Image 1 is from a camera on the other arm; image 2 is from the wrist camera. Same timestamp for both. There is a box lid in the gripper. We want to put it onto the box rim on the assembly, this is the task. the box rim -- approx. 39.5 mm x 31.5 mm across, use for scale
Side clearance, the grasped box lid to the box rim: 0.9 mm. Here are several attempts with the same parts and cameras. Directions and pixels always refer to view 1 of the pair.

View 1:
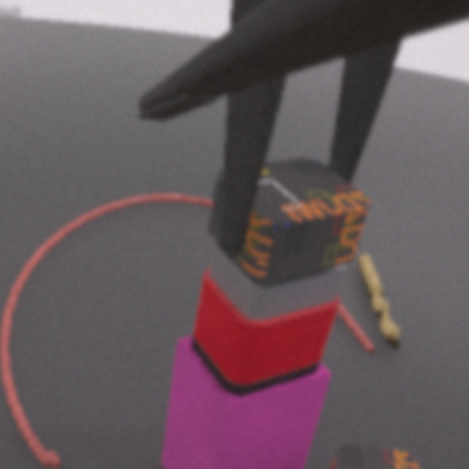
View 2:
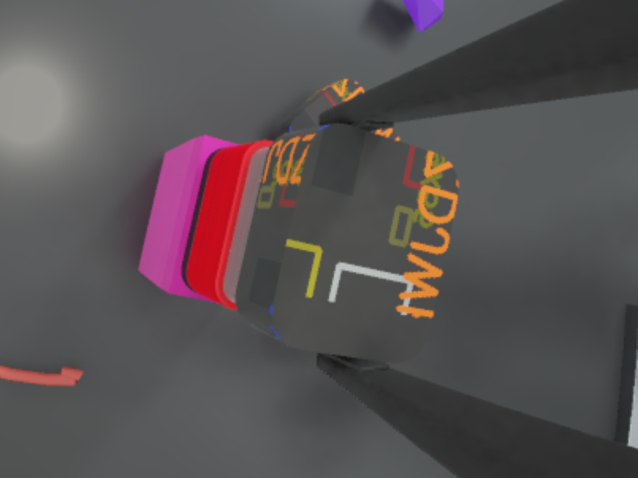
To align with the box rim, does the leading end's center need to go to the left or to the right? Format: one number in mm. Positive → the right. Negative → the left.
0.5

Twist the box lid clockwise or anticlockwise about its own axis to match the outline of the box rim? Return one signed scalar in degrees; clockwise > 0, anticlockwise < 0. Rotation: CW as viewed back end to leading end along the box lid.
0

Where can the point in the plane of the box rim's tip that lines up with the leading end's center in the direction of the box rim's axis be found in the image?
(279, 253)

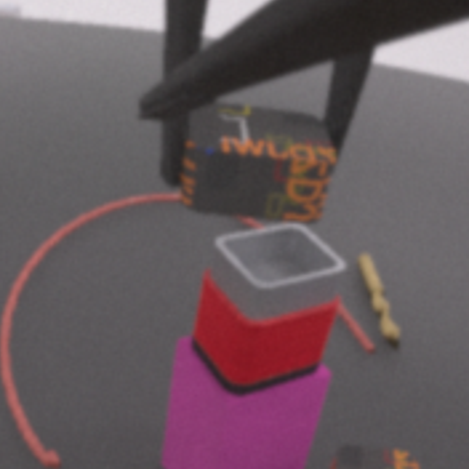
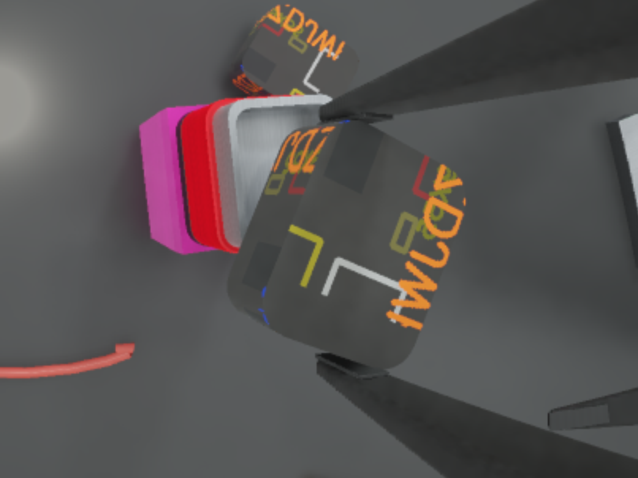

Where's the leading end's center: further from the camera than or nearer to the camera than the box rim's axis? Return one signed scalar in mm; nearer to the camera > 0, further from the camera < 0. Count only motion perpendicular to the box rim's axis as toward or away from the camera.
6.9

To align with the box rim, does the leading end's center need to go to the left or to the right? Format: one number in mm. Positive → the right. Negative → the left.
14.9

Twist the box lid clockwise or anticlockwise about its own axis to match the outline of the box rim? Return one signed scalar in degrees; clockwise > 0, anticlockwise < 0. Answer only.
-30

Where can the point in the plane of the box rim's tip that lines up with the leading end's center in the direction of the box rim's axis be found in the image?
(236, 254)

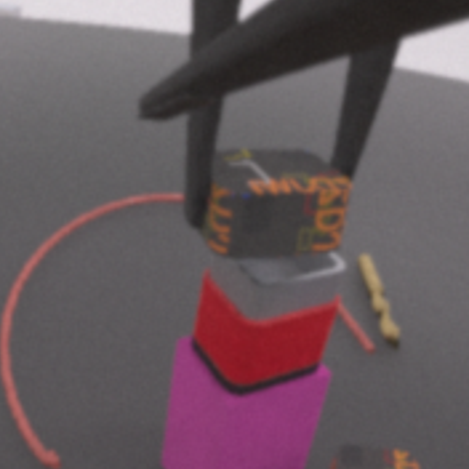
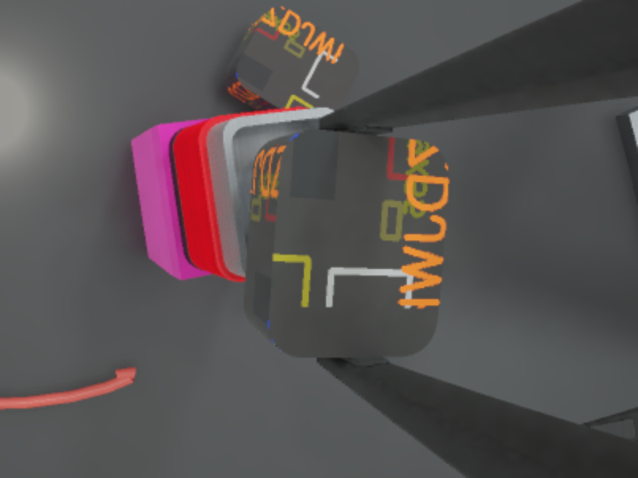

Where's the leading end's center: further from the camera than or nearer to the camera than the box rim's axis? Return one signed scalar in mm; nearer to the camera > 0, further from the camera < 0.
8.3

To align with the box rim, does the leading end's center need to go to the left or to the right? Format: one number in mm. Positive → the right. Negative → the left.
7.5

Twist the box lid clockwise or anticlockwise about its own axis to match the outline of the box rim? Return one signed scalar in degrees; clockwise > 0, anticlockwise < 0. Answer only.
-13

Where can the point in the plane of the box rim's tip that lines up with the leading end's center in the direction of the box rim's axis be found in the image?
(256, 260)

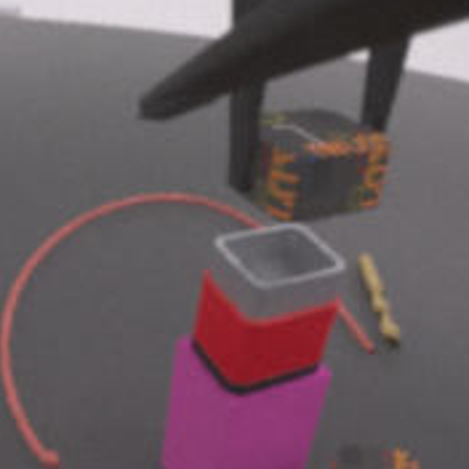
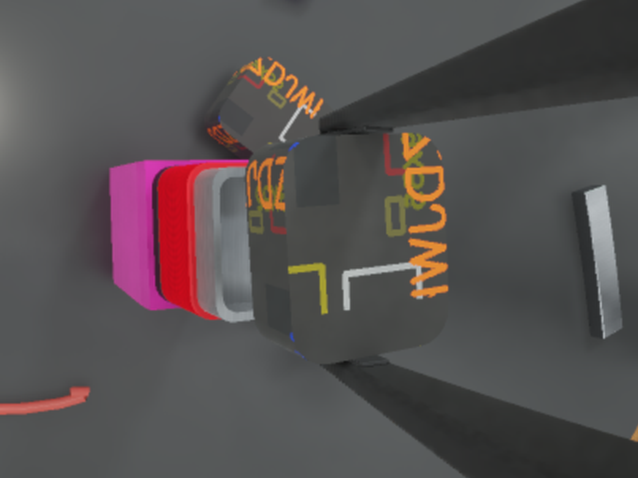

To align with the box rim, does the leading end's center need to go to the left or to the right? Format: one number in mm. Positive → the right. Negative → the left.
-2.6

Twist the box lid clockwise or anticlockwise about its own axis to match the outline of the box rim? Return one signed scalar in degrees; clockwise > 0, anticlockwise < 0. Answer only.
2

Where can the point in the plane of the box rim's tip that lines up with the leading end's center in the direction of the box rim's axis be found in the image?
(288, 254)

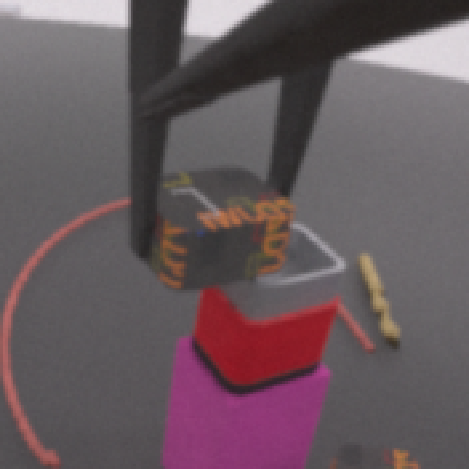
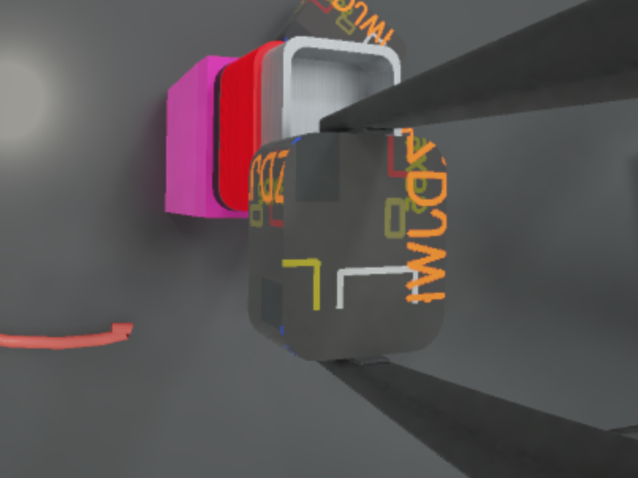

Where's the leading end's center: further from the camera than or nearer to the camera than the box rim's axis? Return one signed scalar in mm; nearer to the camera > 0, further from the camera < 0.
12.7

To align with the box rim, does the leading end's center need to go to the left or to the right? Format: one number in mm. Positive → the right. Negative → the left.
24.9

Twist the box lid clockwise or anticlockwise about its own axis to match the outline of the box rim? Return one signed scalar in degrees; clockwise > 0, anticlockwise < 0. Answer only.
0

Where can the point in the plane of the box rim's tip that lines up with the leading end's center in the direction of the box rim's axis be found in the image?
(205, 257)
